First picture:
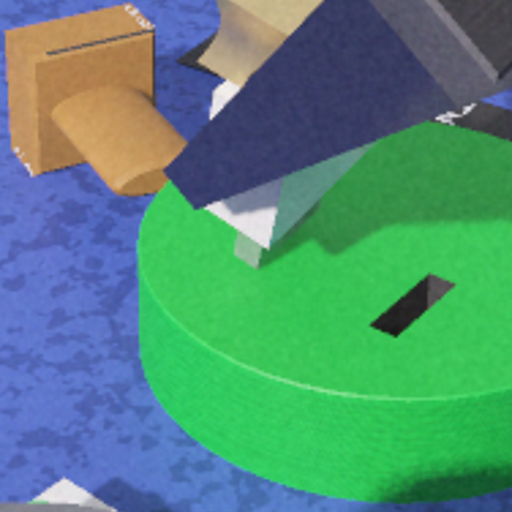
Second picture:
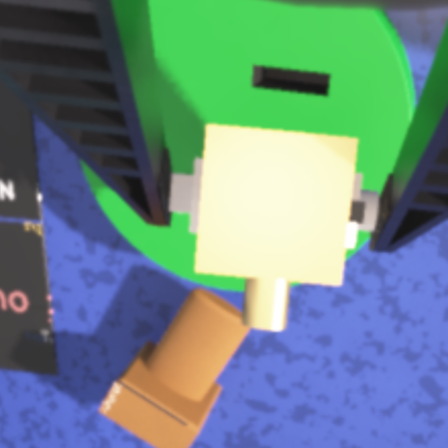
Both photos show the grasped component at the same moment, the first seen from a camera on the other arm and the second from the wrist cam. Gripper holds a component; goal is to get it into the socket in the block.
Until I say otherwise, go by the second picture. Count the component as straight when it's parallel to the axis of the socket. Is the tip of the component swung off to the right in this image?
No.
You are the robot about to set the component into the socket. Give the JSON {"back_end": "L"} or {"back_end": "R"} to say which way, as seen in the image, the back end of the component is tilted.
{"back_end": "R"}
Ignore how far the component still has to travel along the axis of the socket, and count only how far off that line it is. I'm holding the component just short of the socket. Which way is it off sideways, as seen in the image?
Left.
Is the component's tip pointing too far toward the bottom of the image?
Yes
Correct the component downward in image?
No
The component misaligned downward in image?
Yes
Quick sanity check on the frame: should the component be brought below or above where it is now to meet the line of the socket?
Above
